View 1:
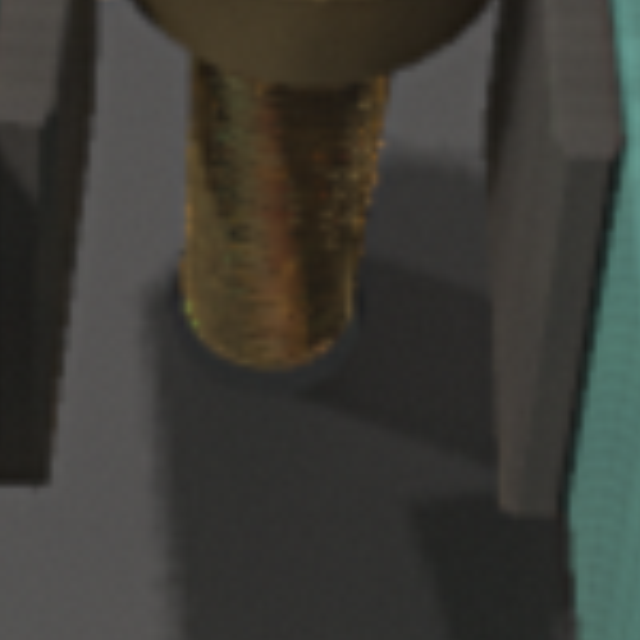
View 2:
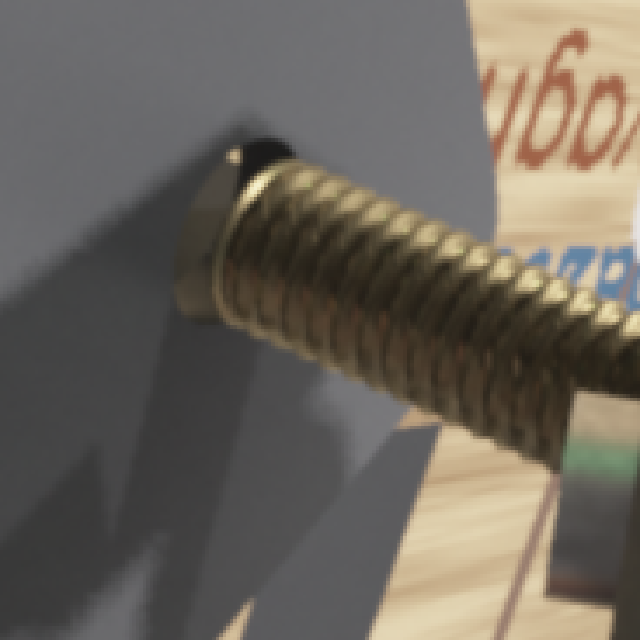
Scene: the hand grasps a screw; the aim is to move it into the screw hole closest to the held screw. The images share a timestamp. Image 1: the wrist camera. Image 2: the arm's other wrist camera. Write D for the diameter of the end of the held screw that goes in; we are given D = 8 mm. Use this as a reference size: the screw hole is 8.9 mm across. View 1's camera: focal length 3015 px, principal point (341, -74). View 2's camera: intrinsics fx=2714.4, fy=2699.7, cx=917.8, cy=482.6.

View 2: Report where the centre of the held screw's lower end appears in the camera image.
(261, 239)
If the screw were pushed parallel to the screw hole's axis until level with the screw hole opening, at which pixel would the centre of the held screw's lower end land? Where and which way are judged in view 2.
(242, 230)
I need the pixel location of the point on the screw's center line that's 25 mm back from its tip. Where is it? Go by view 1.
(293, 43)
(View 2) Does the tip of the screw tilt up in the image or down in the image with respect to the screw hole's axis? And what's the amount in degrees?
0°
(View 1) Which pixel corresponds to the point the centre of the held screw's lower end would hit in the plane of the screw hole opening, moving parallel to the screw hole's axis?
(267, 300)
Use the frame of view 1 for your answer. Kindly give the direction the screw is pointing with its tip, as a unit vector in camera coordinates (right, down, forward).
[-0.06, 0.49, 0.87]
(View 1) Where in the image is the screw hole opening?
(267, 303)
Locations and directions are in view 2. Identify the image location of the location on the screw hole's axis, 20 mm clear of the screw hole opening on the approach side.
(628, 410)
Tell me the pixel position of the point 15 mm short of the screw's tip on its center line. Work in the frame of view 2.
(552, 371)
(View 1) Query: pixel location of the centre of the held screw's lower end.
(268, 291)
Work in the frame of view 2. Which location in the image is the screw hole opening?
(240, 232)
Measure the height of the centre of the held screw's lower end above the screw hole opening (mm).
1 mm
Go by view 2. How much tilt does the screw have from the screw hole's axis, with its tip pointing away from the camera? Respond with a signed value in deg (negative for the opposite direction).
0
